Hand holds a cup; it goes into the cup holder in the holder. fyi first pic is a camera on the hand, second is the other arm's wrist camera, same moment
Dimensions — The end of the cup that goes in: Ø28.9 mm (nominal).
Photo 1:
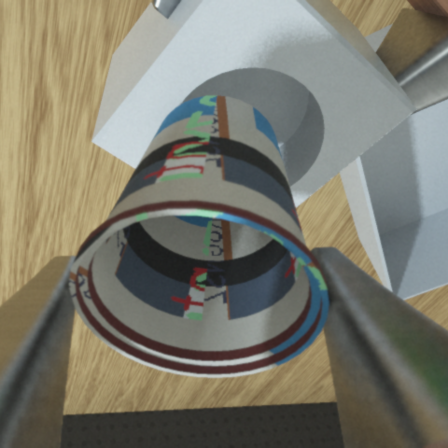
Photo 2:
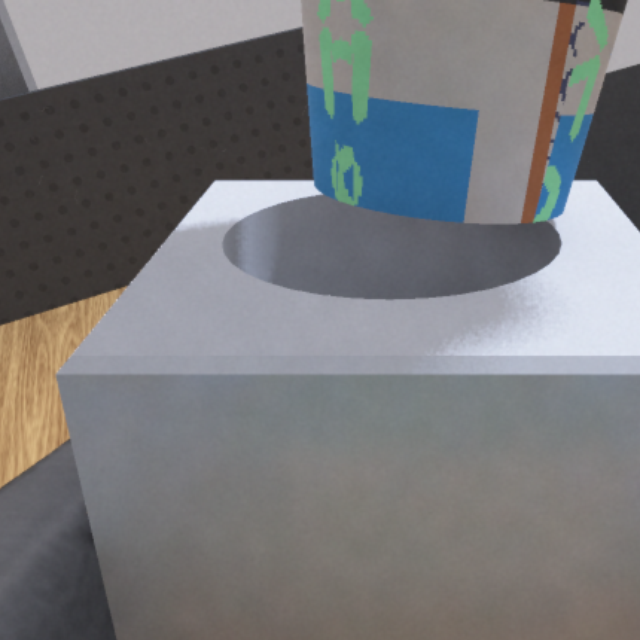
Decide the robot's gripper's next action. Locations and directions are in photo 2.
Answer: Tilt the cup's rear end 5.3° to the left and 5.0° toward the viewer, pivoting on its tip. Shift the cup 5.3 mm to the left and 5.3 mm toward the viewer. Then slide it straight in.

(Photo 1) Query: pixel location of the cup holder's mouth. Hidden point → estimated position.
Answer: [246, 141]

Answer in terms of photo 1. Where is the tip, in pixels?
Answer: [215, 151]

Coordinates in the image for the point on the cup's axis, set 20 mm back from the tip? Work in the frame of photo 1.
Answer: [209, 205]

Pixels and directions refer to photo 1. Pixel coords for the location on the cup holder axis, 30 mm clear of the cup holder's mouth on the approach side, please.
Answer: [261, 224]

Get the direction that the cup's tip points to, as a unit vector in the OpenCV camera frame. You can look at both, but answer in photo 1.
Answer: [0.11, -0.66, 0.74]

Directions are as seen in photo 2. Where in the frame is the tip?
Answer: [439, 193]

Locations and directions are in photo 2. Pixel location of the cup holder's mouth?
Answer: [392, 233]

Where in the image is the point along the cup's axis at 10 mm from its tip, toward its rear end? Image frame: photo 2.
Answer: [449, 104]

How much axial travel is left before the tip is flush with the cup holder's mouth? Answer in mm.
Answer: 3.1 mm

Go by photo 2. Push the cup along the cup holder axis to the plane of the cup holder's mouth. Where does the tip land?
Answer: [438, 219]

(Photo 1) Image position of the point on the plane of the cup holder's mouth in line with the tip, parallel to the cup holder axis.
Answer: [215, 144]
